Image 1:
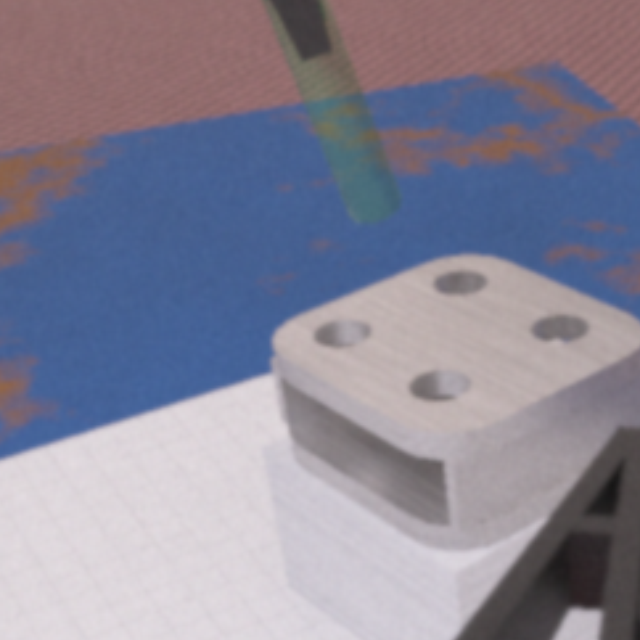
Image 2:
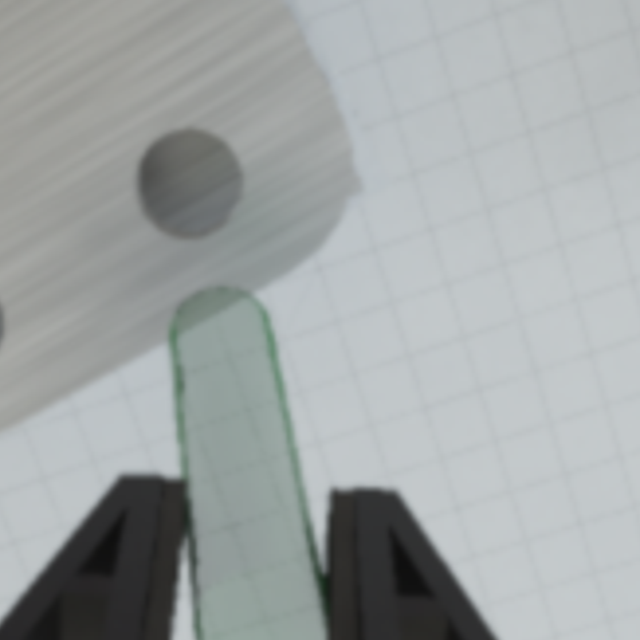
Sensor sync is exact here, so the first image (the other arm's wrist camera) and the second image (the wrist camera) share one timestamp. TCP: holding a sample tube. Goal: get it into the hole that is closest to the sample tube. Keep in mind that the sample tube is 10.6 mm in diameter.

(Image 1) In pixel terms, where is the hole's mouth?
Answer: (439, 385)
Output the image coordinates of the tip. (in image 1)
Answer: (377, 209)
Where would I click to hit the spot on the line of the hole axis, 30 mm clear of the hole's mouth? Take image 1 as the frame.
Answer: (426, 255)
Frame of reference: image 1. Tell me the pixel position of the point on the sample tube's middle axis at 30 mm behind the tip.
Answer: (322, 67)
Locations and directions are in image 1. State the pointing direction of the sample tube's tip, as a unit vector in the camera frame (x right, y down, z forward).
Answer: [0.24, 0.70, 0.67]
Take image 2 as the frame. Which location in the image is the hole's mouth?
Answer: (188, 184)
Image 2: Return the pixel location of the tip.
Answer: (220, 331)
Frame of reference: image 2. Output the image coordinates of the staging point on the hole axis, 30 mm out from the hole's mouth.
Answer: (175, 220)
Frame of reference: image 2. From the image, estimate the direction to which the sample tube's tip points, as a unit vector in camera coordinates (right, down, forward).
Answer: [-0.01, -0.56, 0.83]
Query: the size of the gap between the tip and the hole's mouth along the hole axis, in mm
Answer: 43 mm
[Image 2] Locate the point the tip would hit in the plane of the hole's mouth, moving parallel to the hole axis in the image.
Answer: (230, 258)
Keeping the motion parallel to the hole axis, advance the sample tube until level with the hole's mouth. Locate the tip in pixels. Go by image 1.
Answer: (400, 403)
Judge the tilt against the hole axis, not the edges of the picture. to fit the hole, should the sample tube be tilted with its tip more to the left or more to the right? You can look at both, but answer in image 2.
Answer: right
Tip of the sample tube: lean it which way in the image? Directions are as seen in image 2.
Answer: Right
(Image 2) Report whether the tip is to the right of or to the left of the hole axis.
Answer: right
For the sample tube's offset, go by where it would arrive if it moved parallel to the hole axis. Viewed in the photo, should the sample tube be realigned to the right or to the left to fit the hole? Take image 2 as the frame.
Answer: Left
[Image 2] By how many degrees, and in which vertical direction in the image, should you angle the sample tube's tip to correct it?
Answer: 13° down
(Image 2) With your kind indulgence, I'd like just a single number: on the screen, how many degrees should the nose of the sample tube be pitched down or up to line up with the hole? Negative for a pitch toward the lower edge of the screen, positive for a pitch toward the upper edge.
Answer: -13°
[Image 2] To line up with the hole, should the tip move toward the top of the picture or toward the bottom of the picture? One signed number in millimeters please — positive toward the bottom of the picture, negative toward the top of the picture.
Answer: -9
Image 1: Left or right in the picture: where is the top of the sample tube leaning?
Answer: Left
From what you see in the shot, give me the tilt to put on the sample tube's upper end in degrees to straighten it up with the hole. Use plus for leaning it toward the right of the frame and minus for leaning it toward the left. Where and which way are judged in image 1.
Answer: 13°
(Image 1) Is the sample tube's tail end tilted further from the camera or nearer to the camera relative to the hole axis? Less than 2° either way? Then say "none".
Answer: nearer
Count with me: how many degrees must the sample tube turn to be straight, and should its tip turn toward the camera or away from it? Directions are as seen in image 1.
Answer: 7 degrees, toward the camera.
